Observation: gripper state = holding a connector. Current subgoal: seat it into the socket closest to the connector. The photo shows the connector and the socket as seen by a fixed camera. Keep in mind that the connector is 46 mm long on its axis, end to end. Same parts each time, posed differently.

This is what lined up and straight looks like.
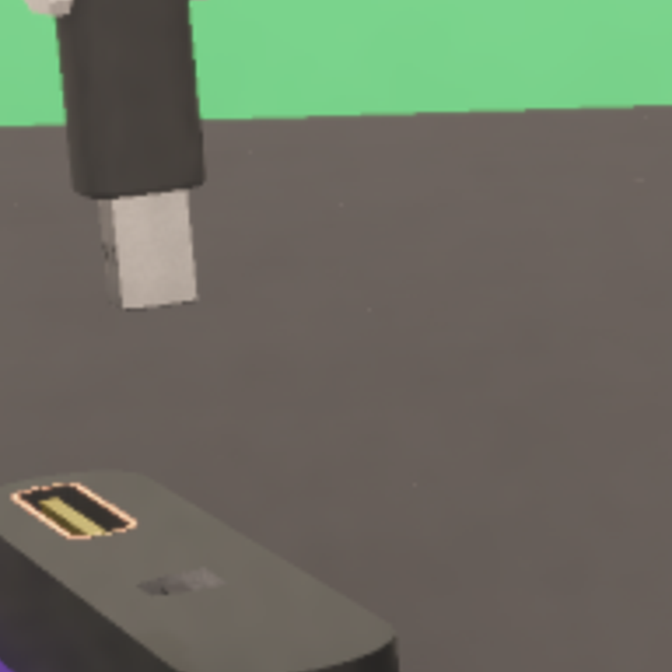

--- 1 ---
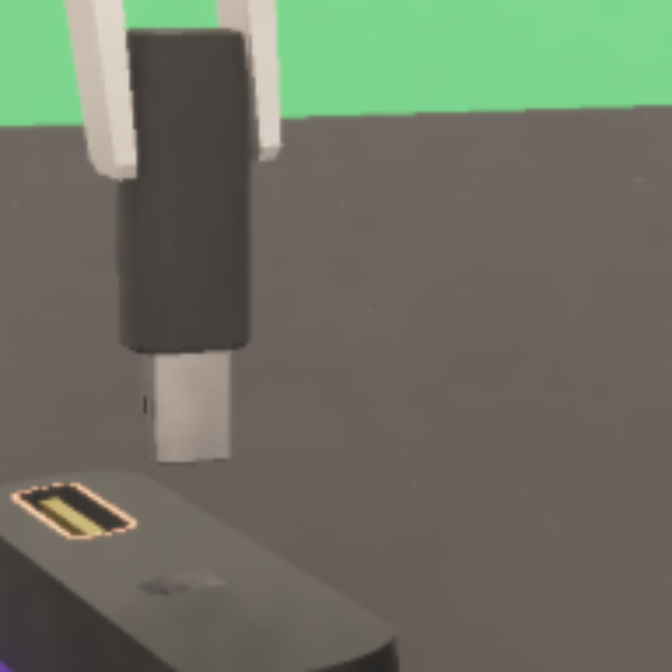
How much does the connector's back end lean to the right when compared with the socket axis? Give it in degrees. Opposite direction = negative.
5
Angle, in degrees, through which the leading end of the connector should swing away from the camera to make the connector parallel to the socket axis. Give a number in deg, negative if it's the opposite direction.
1
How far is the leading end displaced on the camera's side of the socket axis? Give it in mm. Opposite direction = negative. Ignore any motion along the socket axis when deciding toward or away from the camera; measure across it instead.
-6.7
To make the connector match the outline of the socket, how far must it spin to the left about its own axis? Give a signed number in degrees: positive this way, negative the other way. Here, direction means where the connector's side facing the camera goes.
-1
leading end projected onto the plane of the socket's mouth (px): (195,566)
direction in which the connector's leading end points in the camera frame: [-0.01, 1.00, 0.05]

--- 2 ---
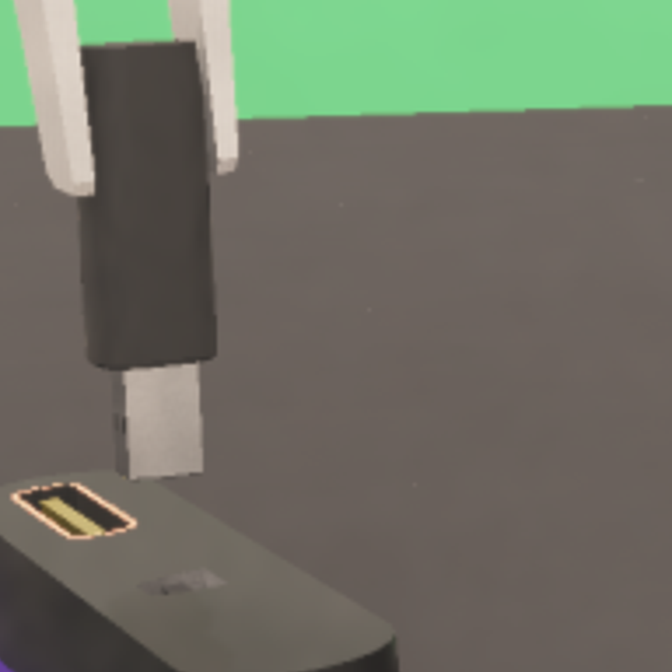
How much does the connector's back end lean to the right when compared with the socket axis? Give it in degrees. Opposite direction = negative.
3
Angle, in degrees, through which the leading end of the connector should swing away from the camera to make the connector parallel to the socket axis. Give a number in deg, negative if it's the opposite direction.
2
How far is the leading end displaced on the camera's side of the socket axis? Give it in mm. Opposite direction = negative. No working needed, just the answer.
-4.3
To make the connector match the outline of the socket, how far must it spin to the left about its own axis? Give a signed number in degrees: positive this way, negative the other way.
0
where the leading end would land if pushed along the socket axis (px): (168,575)
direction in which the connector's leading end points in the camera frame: [0.04, 1.00, 0.05]

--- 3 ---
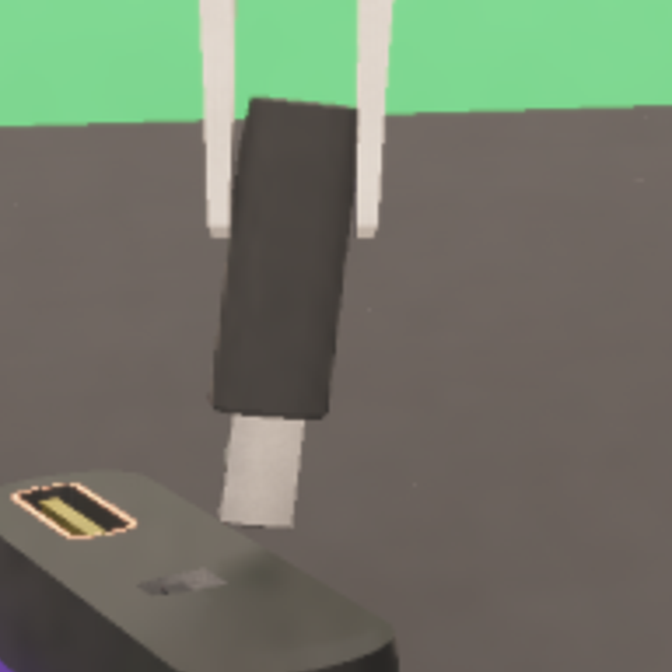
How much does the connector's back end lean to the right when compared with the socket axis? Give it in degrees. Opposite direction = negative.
12
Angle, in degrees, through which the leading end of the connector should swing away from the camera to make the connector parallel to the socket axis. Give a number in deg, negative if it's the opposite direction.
4
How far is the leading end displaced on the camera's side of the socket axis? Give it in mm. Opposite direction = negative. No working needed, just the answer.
-8.4
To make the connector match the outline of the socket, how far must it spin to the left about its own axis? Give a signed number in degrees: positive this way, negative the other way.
-14
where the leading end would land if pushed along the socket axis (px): (257,554)
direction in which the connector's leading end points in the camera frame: [-0.11, 0.99, -0.02]

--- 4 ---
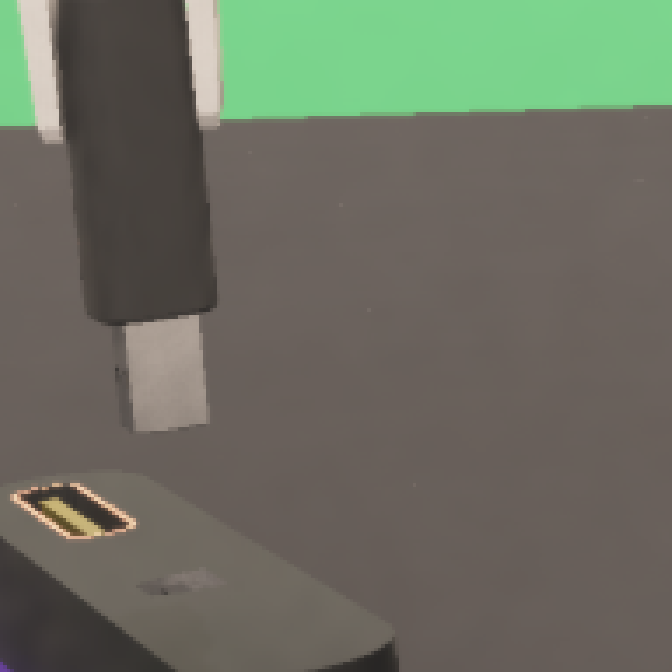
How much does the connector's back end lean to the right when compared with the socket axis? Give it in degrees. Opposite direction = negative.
0
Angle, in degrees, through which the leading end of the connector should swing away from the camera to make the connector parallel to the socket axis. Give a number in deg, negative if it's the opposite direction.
0
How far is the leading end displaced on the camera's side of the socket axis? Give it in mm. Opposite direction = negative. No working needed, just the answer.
-0.1
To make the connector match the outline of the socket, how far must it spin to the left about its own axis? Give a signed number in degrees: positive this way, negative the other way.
0
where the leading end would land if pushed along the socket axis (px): (179,583)
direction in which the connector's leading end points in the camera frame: [0.07, 0.99, 0.10]

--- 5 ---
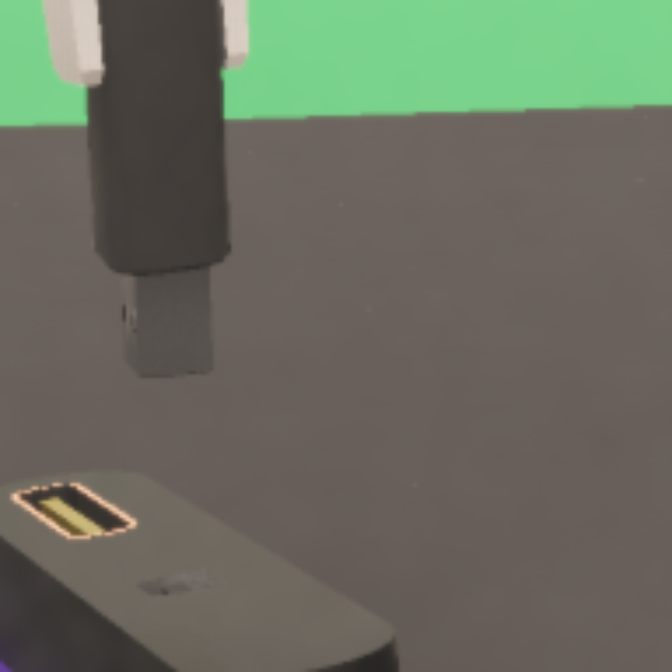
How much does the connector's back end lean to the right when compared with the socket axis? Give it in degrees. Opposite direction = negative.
3
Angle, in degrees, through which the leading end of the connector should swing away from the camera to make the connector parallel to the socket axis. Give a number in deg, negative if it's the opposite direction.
-10
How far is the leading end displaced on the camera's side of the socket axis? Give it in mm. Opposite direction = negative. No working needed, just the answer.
3.6
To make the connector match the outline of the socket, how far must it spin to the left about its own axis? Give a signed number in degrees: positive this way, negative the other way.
-1
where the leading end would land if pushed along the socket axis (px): (190,590)
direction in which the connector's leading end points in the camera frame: [-0.03, 0.97, 0.26]

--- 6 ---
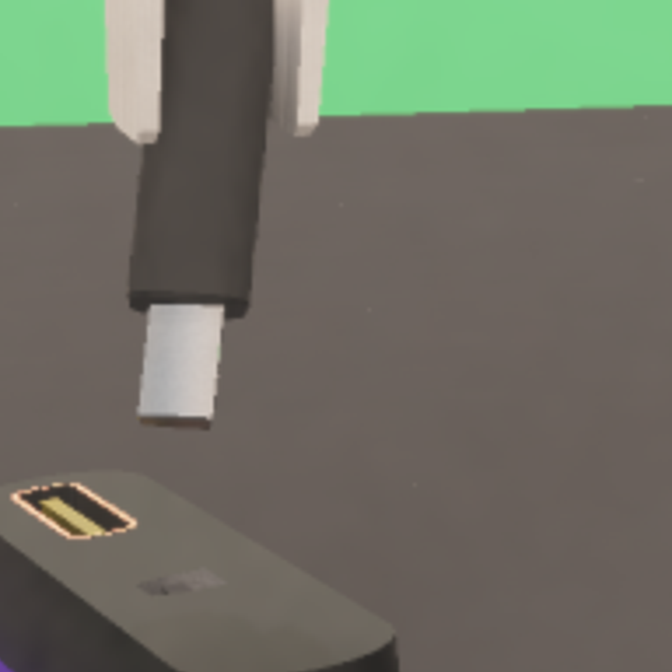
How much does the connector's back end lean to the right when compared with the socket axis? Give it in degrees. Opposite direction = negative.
11
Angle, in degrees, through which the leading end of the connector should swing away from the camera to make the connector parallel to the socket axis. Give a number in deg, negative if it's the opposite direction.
19
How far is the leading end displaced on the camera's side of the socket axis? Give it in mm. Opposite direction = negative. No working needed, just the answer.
4.3
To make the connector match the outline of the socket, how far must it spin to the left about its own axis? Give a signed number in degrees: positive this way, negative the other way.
-17
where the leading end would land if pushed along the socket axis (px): (192,591)
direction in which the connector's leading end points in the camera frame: [-0.03, 0.96, -0.26]
